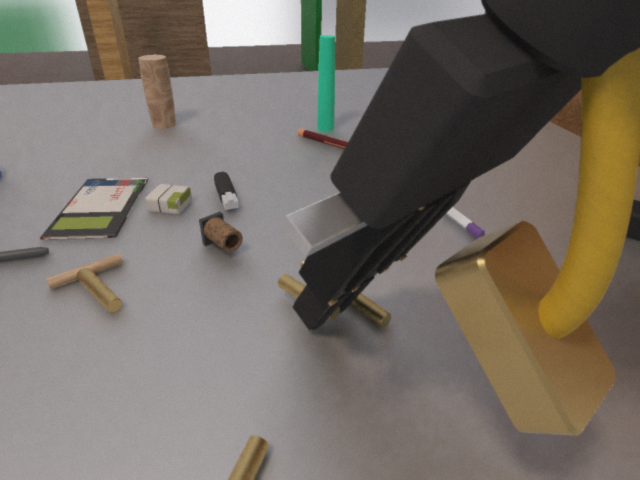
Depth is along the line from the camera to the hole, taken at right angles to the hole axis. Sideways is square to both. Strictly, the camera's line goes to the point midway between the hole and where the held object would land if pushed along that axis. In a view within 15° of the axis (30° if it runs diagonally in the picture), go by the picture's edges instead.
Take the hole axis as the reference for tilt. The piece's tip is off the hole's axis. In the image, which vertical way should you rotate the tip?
Up
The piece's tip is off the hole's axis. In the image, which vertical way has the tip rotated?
Down
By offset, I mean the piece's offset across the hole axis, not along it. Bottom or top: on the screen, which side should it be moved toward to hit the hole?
top
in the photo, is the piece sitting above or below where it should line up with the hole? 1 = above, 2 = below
2
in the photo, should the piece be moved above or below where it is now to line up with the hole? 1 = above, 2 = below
1
